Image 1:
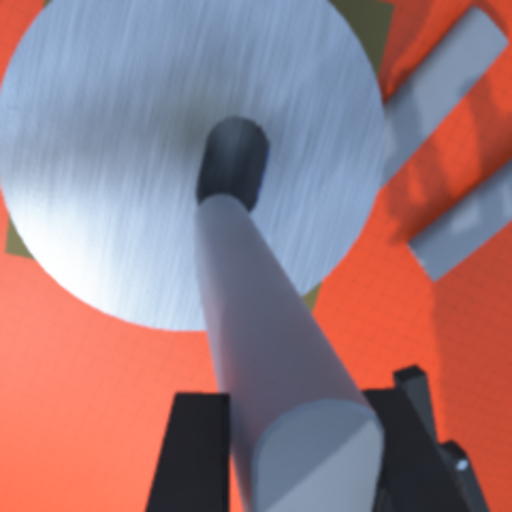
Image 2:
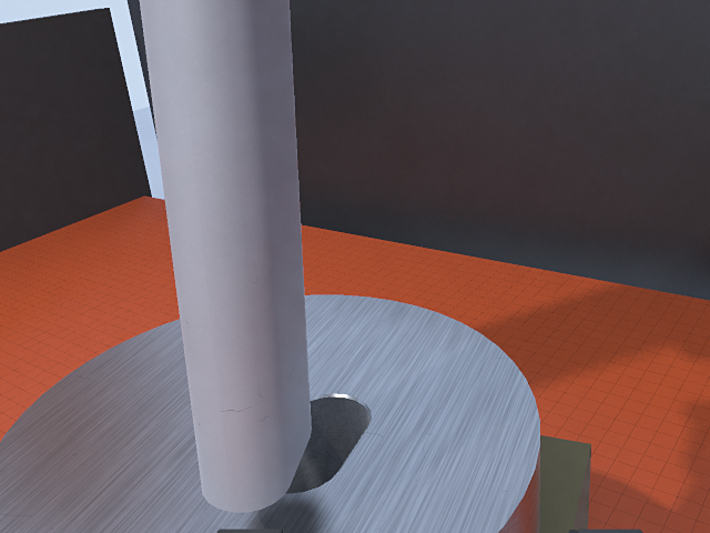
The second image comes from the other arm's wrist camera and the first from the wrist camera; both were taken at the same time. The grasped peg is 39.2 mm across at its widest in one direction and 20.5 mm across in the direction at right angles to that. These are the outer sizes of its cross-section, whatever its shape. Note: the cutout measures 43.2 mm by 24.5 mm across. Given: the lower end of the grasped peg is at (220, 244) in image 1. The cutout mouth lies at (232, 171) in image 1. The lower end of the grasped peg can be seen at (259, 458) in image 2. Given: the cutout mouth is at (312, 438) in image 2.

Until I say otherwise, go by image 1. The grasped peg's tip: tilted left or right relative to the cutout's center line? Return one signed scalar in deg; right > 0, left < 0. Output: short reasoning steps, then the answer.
Tip at (220, 244)
50 mm back along its center line: (238, 291)
If it were straight, that would be at (226, 297)
The difference has a component of 12.1 px right
At about 3.33 px/mm, that's 12.1 / 3.33 = 3.6 mm
Its tail end leans asin(3.6 / 50) = 4° that way, so its tip points left
So: -4

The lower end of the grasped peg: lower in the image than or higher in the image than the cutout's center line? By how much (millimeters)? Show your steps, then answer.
Tip at (220, 244), cutout at (232, 171)
Gap along the axis ≈ 13.8 mm
Pushed straight in, it lands at (219, 233)
Its miss has a component of 61.8 px down in the image
Scale that way ≈ 2.42 px/mm
Offset = 61.8 / 2.42 = 25.5 mm
So: 25.5 mm lower

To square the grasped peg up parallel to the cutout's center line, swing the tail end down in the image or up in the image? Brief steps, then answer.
Tip at (220, 244)
50 mm back along its center line: (238, 291)
If it were straight, that would be at (226, 297)
The difference has a component of 5.6 px up in the image
At about 3.03 px/mm, that's 5.6 / 3.03 = 1.8 mm
Its tail end leans asin(1.8 / 50) = 2° that way, so its tip points down in the image
So: down

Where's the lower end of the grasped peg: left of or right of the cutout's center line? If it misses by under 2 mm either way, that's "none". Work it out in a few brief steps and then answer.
Tip at (220, 244), cutout at (232, 171)
Gap along the axis ≈ 13.8 mm
Pushed straight in, it lands at (219, 233)
Its miss has a component of 12.7 px left
Scale that way ≈ 2.5 px/mm
Offset = 12.7 / 2.5 = 5.1 mm
So: left

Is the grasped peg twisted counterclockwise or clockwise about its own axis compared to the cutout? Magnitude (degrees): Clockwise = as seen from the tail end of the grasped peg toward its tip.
13° counterclockwise

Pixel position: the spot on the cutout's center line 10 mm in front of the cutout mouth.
(233, 176)

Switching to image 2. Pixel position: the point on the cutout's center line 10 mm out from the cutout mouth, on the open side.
(308, 409)

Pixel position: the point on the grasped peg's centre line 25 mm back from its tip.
(251, 369)

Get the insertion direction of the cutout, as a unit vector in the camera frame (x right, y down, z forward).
[0.10, 0.91, 0.41]

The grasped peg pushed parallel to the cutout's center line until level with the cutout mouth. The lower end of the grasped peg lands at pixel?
(268, 502)

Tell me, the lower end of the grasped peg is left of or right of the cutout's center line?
left

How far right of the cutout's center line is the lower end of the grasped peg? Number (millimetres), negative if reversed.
-14.2
